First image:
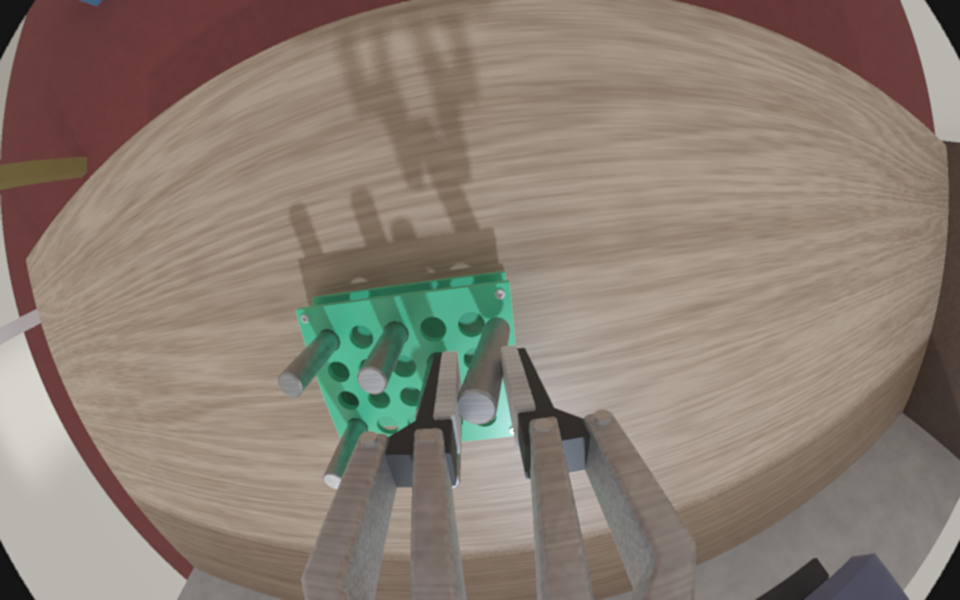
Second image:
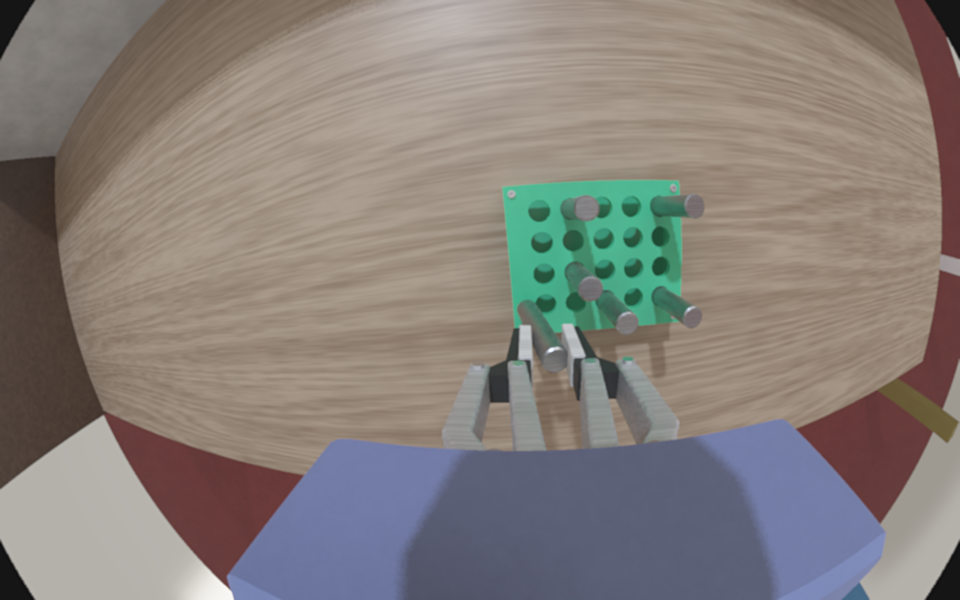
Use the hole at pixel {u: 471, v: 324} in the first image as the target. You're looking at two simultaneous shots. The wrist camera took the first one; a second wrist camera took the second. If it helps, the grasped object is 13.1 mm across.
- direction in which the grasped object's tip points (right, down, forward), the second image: [-0.05, -0.30, 0.95]
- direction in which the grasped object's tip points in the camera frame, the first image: [0.14, -0.26, 0.96]
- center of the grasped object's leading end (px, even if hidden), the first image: (497, 329)
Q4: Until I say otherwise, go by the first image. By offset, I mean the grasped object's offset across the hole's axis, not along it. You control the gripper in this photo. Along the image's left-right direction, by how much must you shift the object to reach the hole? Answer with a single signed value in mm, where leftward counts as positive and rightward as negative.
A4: +13 mm
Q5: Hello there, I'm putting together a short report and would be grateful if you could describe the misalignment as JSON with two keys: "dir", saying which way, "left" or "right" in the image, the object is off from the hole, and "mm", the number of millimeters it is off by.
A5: {"dir": "right", "mm": 13}
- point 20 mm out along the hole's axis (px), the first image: (471, 340)
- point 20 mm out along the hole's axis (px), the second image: (548, 313)
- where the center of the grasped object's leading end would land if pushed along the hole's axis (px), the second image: (526, 305)
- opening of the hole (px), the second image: (545, 304)
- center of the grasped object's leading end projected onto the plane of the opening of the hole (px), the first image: (496, 322)
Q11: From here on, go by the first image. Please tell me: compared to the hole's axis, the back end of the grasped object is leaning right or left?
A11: left
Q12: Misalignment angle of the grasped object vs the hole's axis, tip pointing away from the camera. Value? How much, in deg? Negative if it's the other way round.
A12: 3
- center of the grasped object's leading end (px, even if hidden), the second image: (526, 308)
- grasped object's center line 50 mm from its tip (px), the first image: (484, 376)
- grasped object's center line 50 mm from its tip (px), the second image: (545, 341)
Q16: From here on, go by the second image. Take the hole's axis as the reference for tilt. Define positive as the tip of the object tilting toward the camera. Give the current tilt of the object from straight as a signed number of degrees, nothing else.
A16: 5
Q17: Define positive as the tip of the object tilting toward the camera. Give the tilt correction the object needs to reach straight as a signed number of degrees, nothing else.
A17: -5
